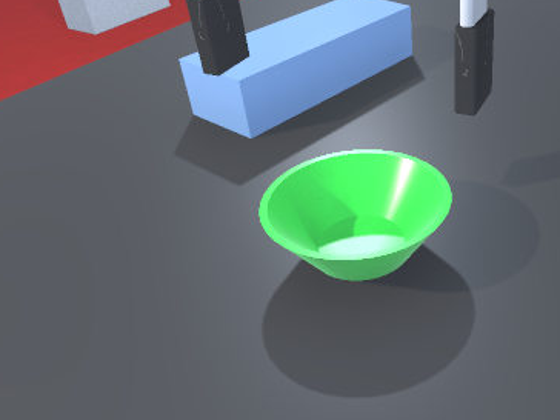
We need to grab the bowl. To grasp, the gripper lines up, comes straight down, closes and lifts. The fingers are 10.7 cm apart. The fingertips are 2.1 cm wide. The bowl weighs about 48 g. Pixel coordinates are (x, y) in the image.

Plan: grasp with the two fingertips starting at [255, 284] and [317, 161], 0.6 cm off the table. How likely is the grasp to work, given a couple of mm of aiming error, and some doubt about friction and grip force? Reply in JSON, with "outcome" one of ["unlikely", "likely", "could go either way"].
{"outcome": "unlikely"}
